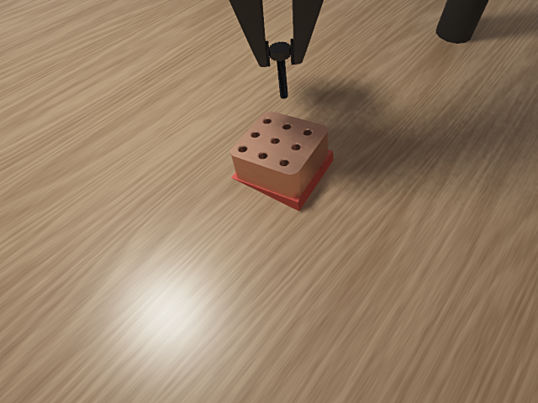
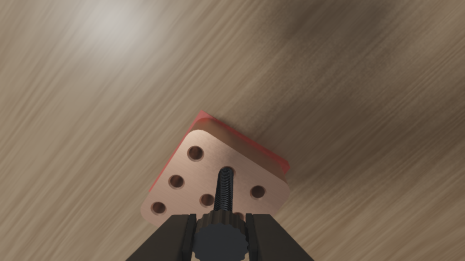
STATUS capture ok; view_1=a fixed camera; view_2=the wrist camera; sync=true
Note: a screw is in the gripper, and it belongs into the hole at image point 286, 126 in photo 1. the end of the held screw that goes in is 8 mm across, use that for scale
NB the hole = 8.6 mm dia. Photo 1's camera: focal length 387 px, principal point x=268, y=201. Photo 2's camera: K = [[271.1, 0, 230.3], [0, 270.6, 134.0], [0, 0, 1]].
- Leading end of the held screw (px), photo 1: x=284, y=96
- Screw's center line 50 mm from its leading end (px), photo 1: x=279, y=49
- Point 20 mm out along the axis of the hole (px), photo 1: x=285, y=109
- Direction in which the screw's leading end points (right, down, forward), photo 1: [0.11, 0.61, 0.78]
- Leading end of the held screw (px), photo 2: x=225, y=174
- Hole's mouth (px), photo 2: x=227, y=173
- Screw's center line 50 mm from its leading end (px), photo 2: x=220, y=242
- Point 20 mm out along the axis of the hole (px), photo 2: x=225, y=189
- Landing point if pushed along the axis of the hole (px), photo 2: x=228, y=155
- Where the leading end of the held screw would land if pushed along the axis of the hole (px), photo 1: x=286, y=118
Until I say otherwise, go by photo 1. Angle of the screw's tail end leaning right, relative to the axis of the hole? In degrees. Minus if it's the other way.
1
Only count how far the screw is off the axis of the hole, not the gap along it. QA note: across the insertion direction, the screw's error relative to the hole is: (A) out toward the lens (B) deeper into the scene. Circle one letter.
B
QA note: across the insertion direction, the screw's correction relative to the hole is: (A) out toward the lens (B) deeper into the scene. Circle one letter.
A
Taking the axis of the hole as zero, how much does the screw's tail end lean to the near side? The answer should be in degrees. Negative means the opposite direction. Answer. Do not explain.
3
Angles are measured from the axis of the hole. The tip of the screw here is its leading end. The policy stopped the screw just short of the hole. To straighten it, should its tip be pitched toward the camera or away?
Its tip should be pitched toward the camera.
